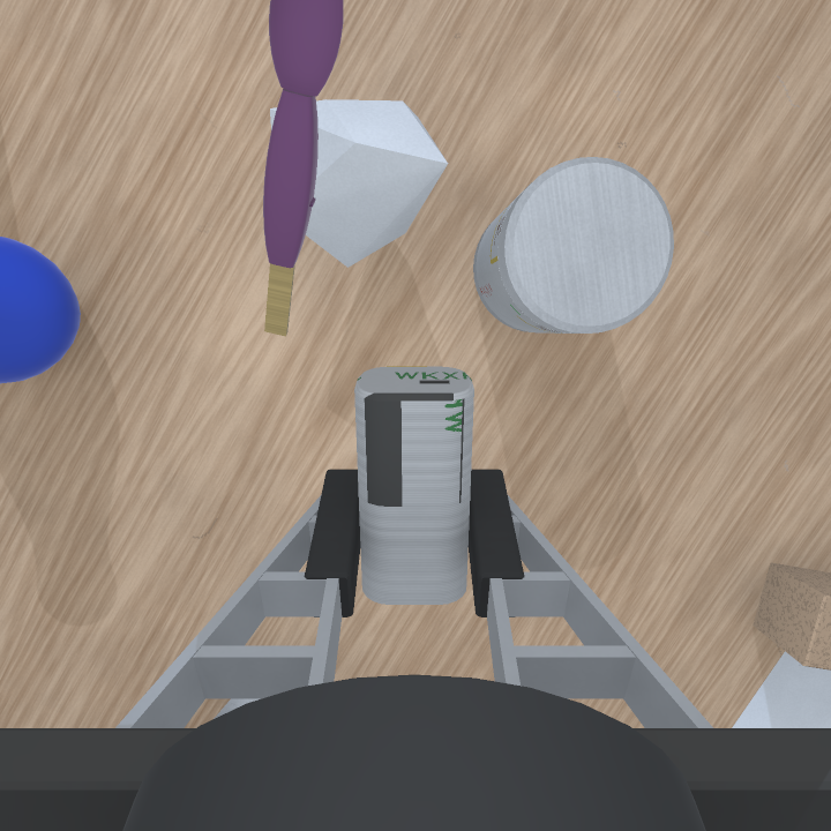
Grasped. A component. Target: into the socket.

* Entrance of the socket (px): [434, 382]
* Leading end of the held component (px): [276, 332]
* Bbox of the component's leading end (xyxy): [264, 328, 287, 336]
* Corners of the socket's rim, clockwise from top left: [421, 380], [448, 380], [448, 383], [421, 383]
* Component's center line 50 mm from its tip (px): [306, 16]
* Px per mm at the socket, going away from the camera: 2.2
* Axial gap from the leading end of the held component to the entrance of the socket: 3 mm
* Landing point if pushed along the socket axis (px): [277, 349]
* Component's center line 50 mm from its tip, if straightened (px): [248, 13]
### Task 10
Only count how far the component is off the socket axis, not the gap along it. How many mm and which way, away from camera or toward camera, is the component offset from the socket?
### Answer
22 mm away from the camera.
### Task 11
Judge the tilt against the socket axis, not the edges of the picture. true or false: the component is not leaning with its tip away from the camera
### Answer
false
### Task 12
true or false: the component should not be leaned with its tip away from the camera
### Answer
true
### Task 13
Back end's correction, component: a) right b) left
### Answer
b
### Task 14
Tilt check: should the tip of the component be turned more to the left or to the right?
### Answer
right
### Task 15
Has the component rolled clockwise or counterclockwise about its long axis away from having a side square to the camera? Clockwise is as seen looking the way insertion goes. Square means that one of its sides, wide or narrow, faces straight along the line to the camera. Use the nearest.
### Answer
Clockwise
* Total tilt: 21°
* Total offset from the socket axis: 34 mm
